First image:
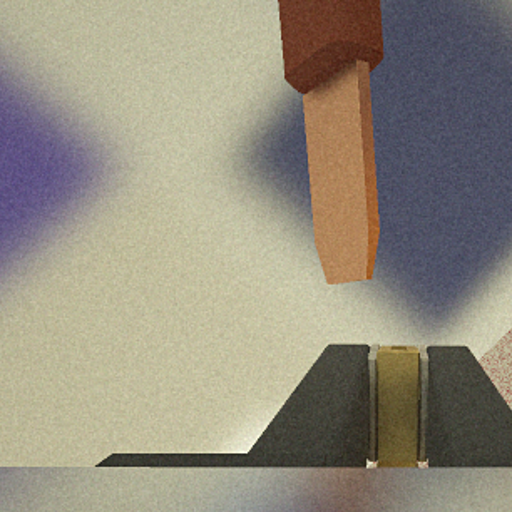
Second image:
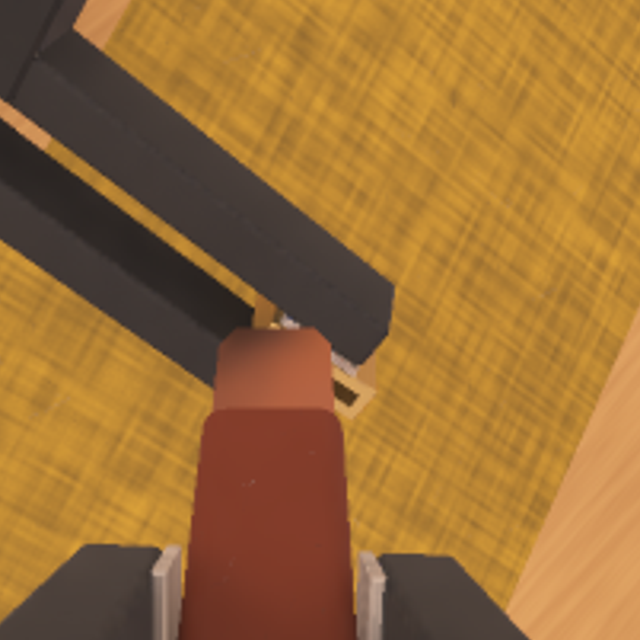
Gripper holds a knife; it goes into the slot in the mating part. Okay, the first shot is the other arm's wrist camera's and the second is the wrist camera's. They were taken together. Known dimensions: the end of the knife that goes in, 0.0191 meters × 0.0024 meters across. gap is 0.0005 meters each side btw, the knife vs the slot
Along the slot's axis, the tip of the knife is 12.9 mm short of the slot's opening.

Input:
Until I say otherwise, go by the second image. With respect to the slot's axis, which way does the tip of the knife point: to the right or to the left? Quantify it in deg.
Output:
Left, 2 deg
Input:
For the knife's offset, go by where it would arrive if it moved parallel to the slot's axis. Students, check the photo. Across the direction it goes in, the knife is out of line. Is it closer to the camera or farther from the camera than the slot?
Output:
Closer
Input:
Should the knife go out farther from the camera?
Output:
Yes
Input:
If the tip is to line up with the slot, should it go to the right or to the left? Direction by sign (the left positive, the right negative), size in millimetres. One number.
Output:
-7.6
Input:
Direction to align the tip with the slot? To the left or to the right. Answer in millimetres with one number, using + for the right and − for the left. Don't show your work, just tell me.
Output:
7.6
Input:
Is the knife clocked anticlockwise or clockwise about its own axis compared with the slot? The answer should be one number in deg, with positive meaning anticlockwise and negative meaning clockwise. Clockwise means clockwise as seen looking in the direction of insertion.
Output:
36
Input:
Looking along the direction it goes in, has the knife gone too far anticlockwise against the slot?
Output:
Yes
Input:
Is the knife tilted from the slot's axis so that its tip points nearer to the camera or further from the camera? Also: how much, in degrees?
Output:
Further, 4 deg
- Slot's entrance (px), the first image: (398, 347)
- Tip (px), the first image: (348, 282)
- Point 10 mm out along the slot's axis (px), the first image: (399, 301)
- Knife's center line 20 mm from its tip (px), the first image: (340, 171)
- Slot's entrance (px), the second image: (314, 374)
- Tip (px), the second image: (275, 331)
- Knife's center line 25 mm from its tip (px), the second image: (274, 400)
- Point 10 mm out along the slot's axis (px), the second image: (313, 403)
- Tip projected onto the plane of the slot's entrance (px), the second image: (278, 295)
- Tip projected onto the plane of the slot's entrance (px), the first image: (348, 350)
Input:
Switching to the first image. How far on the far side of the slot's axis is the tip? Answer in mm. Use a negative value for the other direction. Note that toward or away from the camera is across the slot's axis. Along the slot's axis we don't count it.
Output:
-14.5
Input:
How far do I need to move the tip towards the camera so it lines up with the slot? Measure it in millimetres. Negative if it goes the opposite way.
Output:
-14.5
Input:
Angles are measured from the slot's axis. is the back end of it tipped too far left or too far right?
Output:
left
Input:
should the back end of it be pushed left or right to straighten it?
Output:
right
